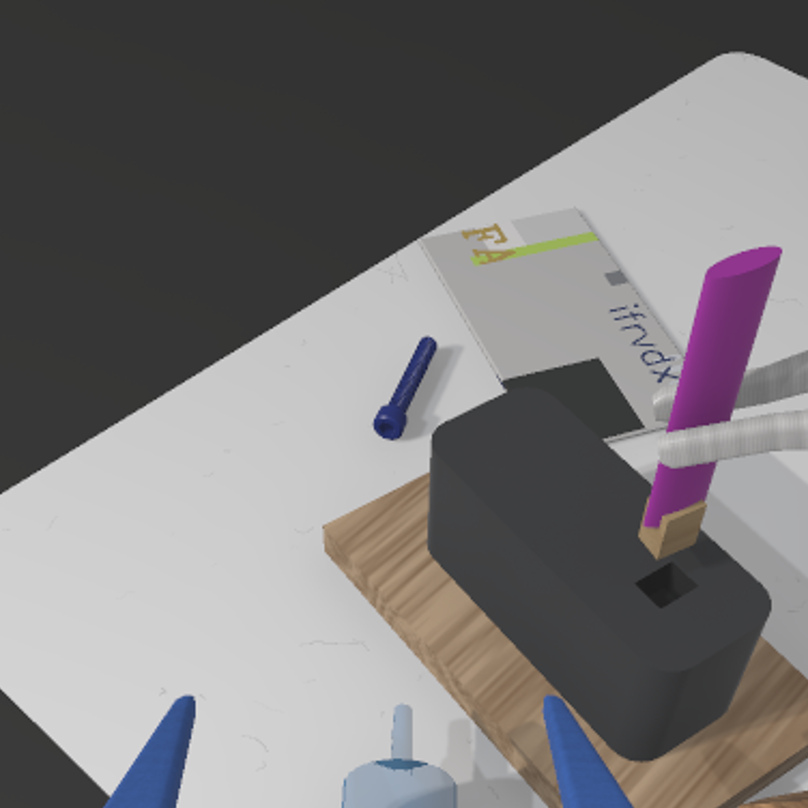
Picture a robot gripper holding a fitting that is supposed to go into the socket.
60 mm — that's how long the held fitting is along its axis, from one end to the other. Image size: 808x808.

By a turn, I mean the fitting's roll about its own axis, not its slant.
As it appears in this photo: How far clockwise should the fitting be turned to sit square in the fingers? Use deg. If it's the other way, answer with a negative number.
29.8
